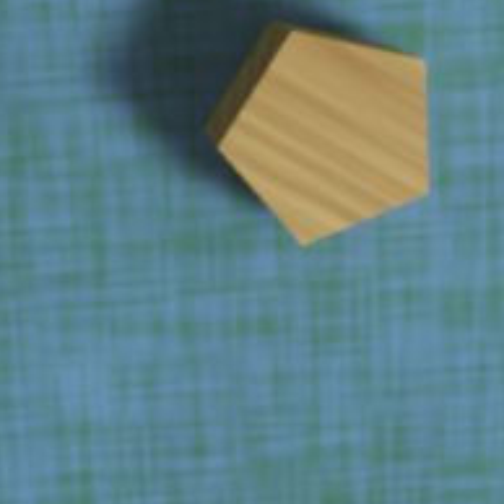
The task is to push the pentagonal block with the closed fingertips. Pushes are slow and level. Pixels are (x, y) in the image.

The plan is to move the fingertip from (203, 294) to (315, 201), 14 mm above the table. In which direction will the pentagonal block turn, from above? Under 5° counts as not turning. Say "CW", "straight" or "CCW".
CCW
